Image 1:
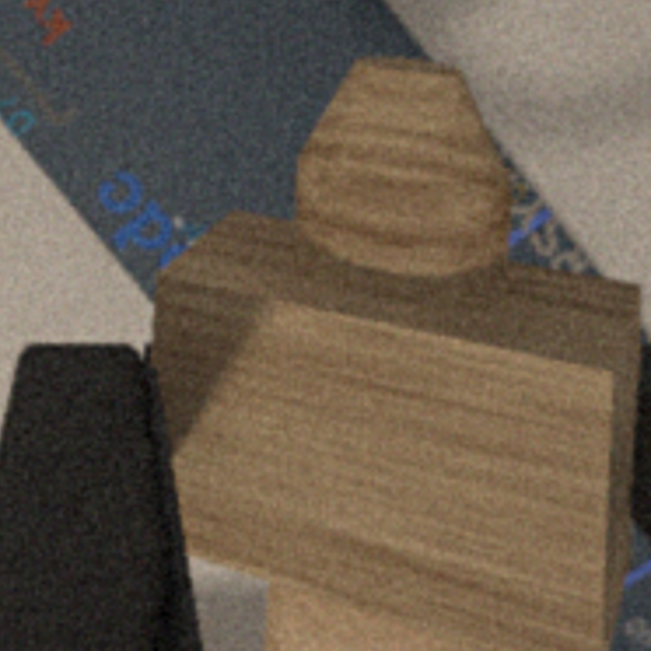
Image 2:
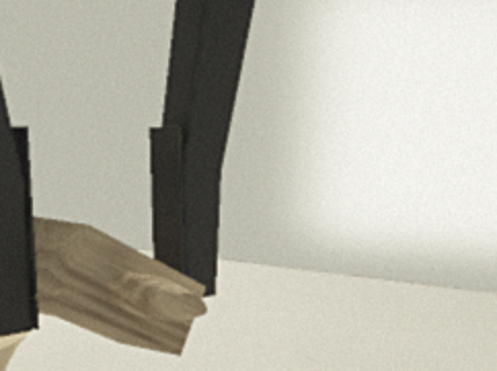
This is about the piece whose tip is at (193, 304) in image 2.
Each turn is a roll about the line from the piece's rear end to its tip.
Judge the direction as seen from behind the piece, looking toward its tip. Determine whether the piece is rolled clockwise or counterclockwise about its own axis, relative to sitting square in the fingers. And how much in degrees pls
Counterclockwise, 29 degrees
